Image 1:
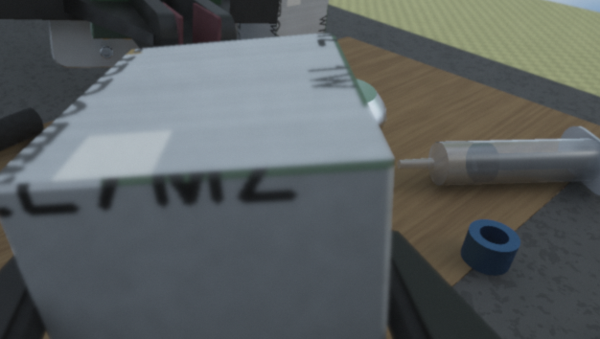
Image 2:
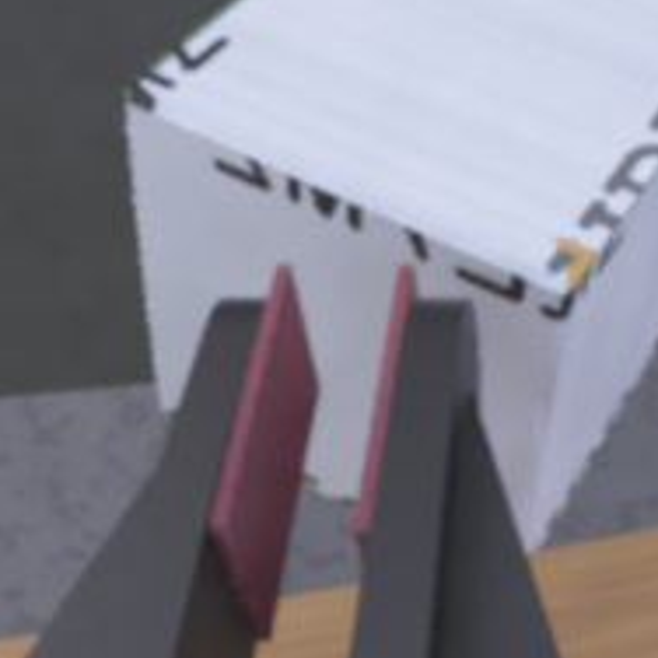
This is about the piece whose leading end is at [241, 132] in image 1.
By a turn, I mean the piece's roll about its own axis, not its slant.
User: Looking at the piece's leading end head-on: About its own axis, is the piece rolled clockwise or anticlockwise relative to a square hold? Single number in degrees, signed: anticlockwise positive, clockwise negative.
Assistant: -7
